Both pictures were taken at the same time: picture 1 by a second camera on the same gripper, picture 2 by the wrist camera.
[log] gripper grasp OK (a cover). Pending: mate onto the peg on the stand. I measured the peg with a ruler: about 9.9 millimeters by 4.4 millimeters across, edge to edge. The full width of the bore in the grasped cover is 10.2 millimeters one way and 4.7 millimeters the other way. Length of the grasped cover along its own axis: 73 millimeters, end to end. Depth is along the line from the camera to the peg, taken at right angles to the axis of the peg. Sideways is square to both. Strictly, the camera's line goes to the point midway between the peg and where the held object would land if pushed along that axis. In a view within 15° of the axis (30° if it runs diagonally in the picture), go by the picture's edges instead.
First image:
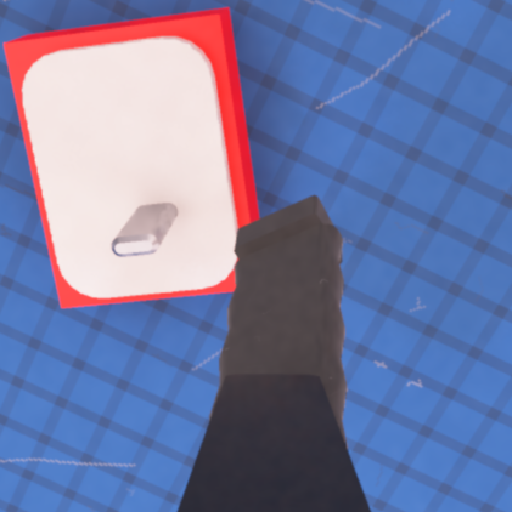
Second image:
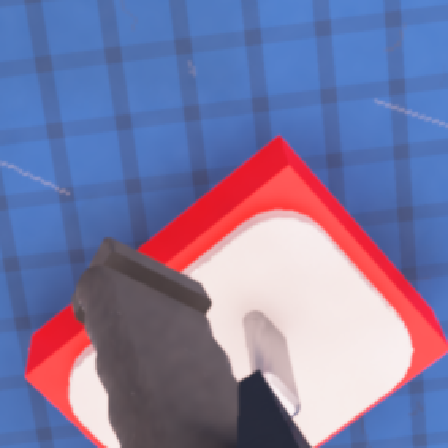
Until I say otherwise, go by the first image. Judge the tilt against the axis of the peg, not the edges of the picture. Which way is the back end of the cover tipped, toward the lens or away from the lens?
Away from the lens
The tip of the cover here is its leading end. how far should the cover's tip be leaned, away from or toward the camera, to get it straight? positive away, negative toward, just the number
+9°
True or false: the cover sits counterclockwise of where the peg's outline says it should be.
True.
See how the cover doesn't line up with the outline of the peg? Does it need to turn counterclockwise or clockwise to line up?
clockwise
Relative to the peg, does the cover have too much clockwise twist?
No.
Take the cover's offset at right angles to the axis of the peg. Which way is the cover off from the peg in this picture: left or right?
right
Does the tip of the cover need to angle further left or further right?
Further right
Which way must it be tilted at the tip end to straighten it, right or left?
right
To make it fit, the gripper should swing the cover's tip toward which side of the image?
Right
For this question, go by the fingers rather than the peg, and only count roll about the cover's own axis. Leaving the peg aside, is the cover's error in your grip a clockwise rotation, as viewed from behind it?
No
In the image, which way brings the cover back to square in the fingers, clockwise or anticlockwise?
clockwise
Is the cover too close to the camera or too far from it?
Too close
